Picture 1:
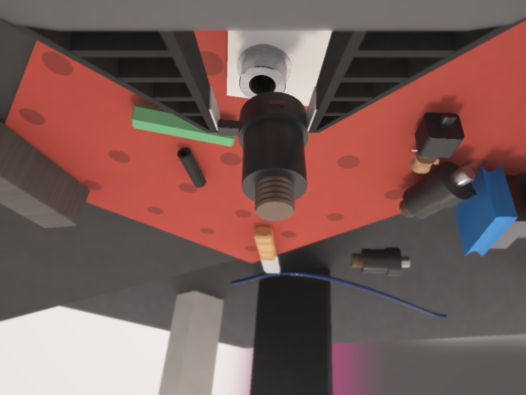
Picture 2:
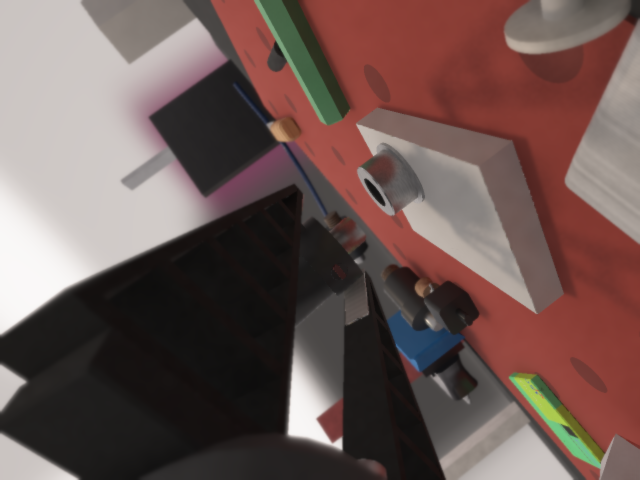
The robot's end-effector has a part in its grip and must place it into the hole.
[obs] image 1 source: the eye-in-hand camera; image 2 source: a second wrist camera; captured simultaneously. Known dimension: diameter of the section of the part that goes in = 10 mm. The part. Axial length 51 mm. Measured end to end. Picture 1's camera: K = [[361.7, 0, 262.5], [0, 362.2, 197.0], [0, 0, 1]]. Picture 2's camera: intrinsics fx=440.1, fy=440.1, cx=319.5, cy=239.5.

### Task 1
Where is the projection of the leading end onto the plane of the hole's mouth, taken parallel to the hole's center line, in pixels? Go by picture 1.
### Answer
[274, 80]
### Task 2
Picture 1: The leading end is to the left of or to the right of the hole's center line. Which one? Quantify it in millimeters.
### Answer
4.8 mm right
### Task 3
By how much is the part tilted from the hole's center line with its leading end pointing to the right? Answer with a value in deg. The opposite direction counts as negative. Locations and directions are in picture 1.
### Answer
-4
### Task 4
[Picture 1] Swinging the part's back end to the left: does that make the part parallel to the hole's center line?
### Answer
yes
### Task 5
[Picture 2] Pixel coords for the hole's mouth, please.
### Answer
[374, 192]
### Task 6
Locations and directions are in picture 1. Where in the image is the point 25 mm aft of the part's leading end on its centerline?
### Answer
[273, 149]
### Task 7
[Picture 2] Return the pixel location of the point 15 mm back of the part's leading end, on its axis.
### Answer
[323, 257]
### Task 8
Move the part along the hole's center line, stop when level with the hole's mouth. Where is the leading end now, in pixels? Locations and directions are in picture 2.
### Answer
[385, 206]
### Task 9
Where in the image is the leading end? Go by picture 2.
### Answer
[357, 227]
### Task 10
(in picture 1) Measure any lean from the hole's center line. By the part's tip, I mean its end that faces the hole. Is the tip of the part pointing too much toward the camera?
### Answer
No
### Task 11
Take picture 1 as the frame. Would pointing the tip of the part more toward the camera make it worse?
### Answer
No
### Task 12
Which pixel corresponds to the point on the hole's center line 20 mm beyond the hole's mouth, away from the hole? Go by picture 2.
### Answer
[326, 228]
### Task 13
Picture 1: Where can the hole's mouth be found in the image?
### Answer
[262, 85]
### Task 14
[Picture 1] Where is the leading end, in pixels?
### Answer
[272, 101]
